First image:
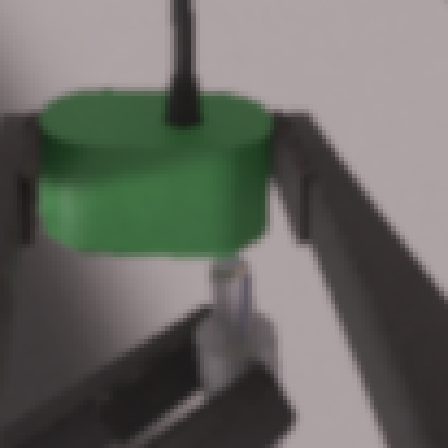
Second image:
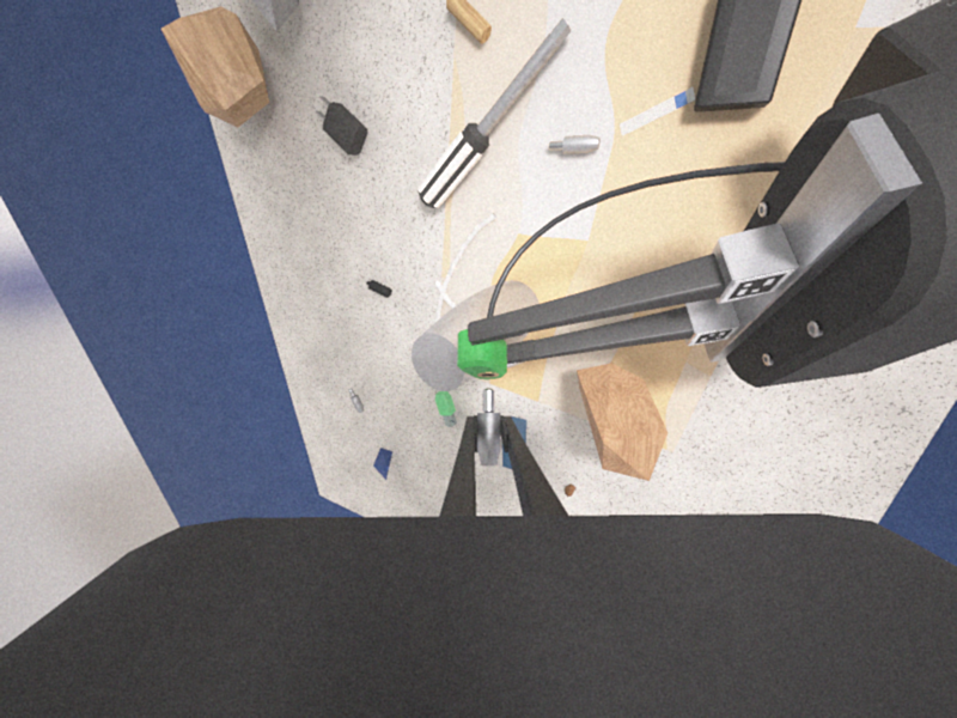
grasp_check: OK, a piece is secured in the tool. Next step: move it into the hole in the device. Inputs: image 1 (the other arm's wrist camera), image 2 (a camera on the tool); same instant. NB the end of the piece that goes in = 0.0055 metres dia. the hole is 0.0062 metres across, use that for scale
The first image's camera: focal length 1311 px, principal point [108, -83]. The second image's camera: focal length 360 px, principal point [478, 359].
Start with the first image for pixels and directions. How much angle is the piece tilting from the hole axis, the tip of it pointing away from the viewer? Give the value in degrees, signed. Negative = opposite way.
-3
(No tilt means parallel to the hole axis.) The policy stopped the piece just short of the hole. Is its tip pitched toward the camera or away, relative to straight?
Its tip is pitched toward the camera.
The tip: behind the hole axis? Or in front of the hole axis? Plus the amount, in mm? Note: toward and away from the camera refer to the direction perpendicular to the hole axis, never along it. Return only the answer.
behind, 2.1 mm
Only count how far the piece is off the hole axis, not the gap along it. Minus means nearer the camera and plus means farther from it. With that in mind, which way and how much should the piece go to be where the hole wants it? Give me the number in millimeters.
-2.1 mm
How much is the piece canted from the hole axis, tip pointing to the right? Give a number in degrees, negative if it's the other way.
-6
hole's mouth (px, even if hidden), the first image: [182, 235]
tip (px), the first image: [228, 262]
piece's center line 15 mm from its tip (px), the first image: [239, 357]
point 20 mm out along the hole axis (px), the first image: [181, 369]
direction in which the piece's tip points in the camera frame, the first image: [-0.12, -0.94, -0.32]
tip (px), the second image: [488, 388]
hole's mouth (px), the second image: [488, 375]
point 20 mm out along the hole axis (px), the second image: [488, 420]
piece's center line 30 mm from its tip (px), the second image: [489, 455]
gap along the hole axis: 5.0 mm
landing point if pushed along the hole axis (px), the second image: [488, 378]
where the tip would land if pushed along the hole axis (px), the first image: [229, 228]
